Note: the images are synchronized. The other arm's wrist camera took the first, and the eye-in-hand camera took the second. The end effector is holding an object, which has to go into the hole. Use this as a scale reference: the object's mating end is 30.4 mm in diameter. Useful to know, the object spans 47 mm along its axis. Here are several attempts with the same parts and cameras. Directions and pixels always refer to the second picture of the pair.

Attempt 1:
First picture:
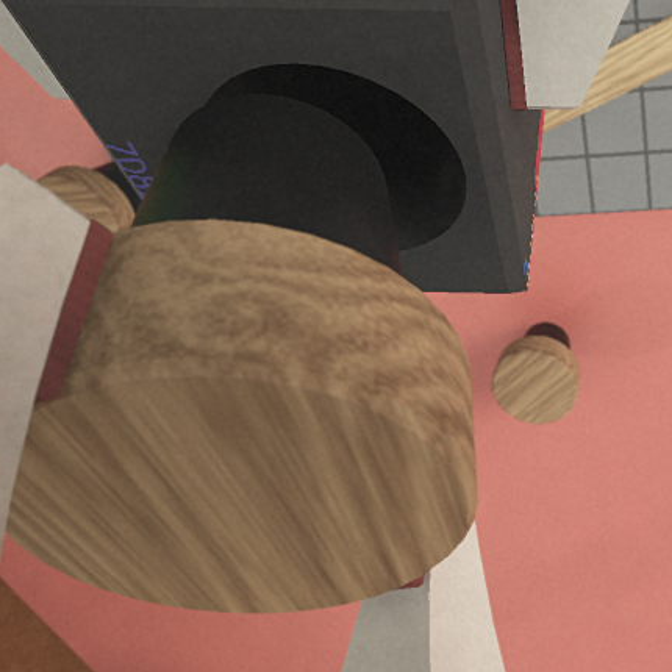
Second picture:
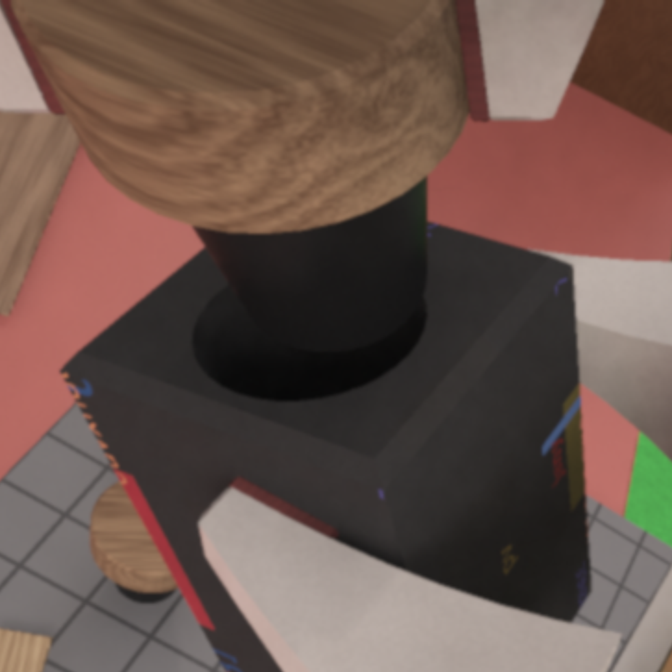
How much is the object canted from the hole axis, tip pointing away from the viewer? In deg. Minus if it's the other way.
12

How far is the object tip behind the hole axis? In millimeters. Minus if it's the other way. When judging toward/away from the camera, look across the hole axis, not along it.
4.5

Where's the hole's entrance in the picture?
(311, 322)

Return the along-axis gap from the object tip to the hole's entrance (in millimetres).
2.8

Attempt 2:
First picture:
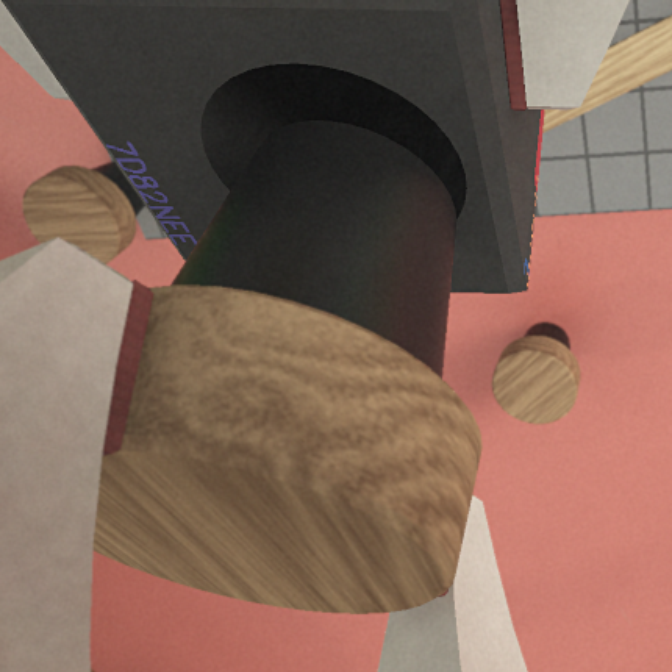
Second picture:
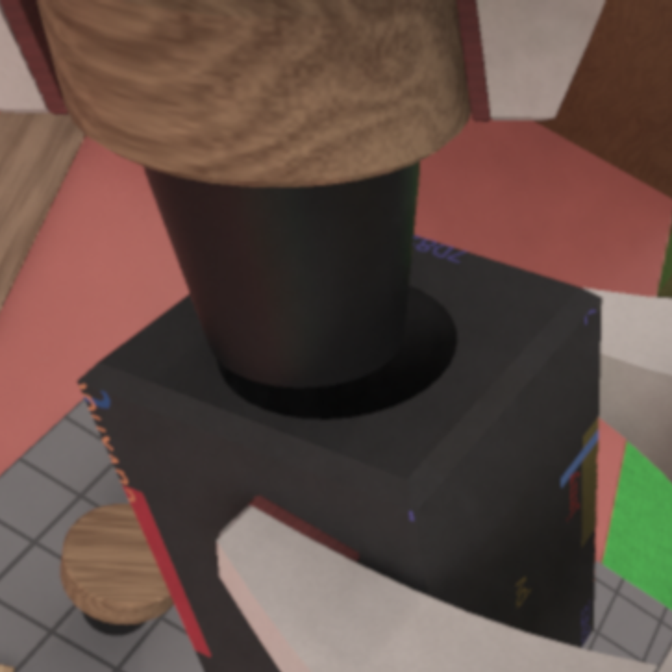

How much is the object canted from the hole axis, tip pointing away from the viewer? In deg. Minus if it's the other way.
-2

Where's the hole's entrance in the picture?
(339, 342)

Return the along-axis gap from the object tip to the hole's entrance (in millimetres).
1.7

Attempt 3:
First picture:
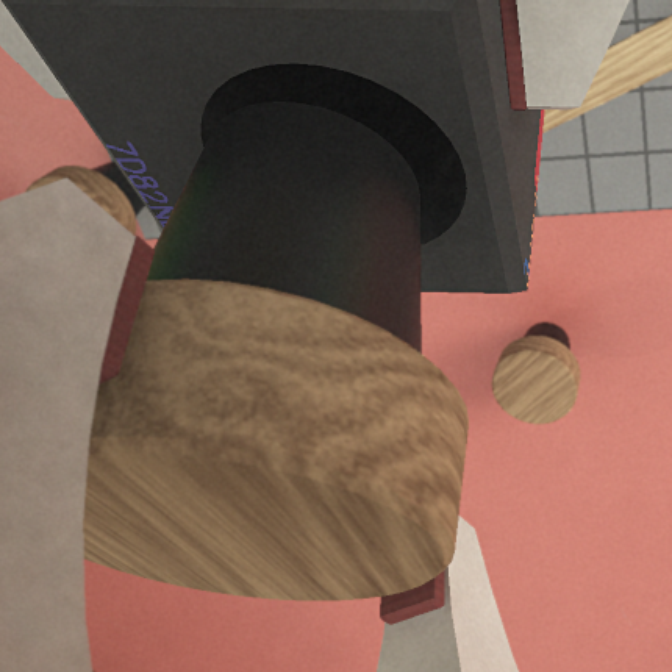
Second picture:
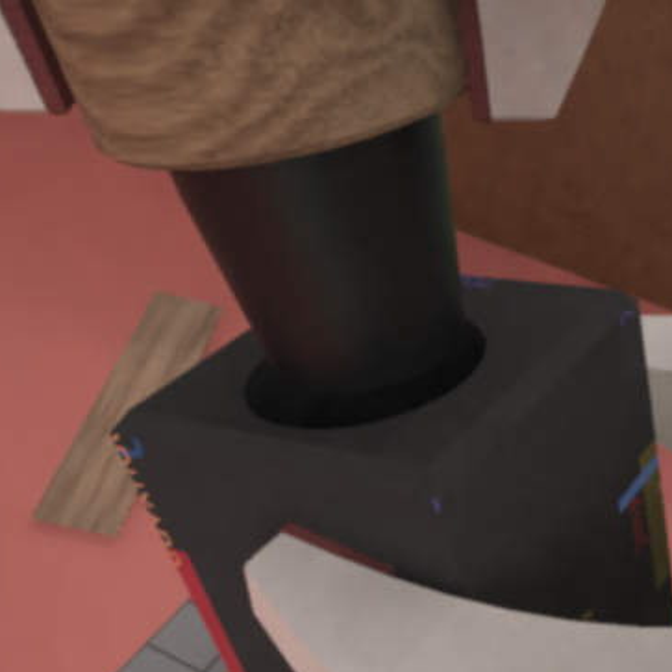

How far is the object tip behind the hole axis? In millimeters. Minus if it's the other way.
2.3

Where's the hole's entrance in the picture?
(366, 364)

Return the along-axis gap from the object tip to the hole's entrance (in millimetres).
1.3

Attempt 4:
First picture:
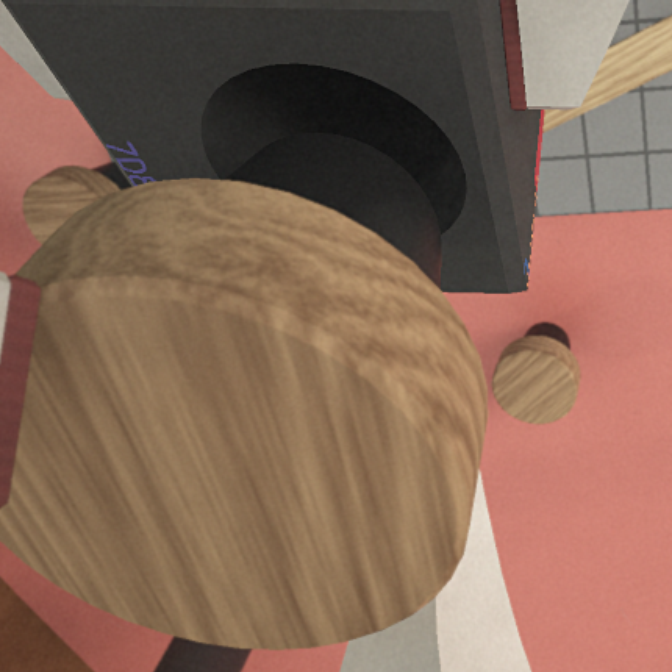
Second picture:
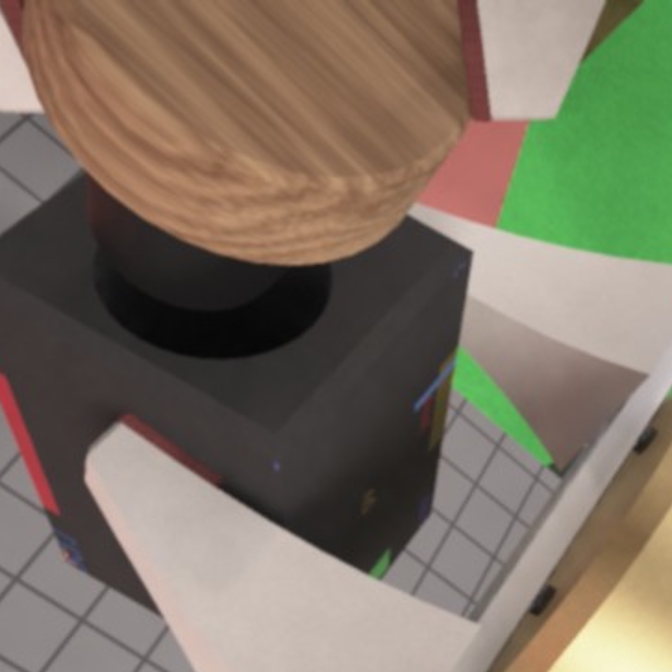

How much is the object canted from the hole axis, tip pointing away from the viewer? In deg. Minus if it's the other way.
16

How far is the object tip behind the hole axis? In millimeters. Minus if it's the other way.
1.8

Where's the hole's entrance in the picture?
(216, 271)

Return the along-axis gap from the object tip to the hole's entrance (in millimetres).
7.1
